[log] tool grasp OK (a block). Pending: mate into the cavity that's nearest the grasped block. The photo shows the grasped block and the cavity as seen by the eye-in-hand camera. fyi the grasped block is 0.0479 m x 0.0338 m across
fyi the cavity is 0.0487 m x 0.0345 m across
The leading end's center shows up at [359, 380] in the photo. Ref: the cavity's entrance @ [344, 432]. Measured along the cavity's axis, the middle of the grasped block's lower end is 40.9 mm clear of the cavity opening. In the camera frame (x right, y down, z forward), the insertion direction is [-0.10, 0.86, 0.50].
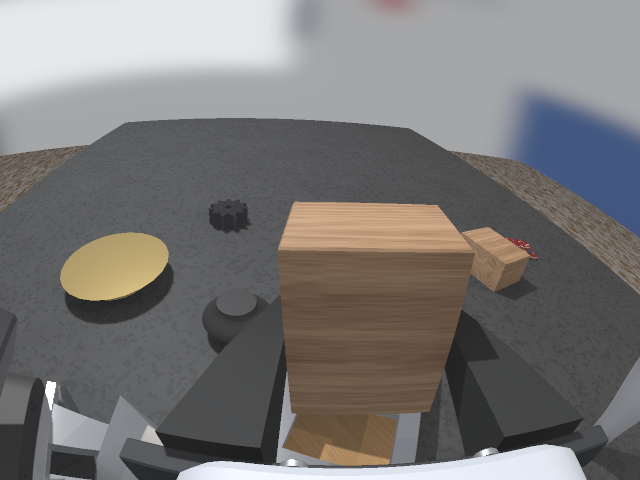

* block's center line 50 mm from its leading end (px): [369, 266]
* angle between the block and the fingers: 90°
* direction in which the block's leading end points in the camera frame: [-0.01, 0.90, 0.43]
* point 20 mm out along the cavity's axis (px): [350, 411]
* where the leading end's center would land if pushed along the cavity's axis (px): [344, 429]
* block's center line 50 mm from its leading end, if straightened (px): [386, 275]
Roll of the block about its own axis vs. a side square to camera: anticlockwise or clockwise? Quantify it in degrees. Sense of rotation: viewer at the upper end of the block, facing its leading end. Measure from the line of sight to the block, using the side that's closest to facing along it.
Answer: anticlockwise, 8°
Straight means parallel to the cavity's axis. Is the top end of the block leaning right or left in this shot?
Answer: Left.
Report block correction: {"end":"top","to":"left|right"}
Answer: {"end":"top","to":"right"}
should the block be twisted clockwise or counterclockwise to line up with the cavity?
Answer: clockwise
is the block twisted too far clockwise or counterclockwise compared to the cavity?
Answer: counterclockwise
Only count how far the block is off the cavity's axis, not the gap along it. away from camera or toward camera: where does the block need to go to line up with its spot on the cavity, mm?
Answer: toward camera, 1 mm
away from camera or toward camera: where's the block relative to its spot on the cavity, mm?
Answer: away from camera, 1 mm
